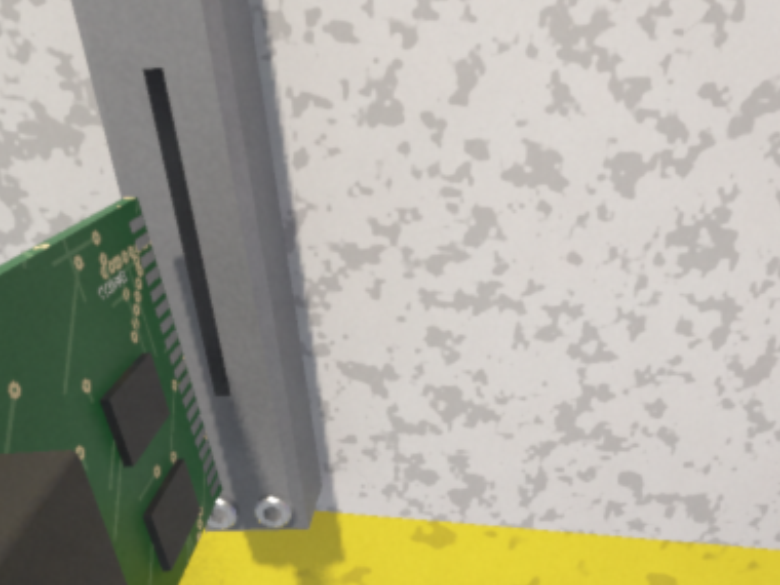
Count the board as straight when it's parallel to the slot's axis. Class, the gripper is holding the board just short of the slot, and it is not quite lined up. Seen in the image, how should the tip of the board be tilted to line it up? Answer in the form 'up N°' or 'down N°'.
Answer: down 2°

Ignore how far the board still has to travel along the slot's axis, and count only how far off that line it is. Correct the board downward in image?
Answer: No

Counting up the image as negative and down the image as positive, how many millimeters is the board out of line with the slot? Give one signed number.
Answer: +12.5 mm

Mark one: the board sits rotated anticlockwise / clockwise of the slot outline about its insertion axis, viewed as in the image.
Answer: anticlockwise
